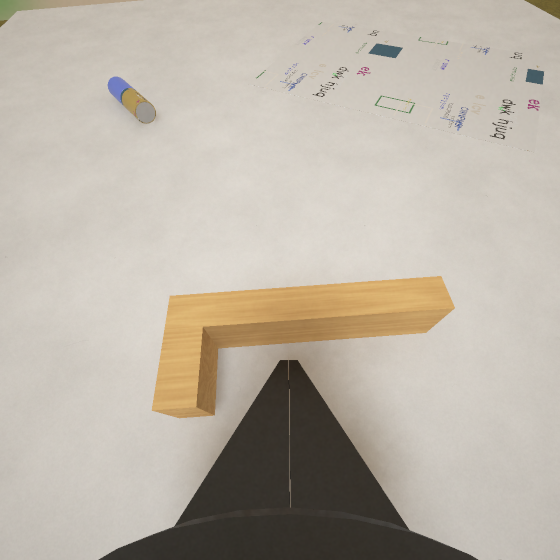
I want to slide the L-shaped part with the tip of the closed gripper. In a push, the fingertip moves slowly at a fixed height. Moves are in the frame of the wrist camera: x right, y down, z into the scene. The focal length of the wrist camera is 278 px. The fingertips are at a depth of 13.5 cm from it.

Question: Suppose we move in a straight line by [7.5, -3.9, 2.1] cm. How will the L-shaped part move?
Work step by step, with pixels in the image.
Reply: The push goes from [288, 374] to [422, 292].
In the image, it goes mostly right.
The center of mass is at [284, 326].
The push's line passes below the center of mass.
Pushing right, below the center of mass, turns it counterclockwise.
Answer: It slides, and turns counterclockwise by about 10° (seen from above).

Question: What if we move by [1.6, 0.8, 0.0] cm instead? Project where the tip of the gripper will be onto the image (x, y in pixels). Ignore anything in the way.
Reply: [322, 391]
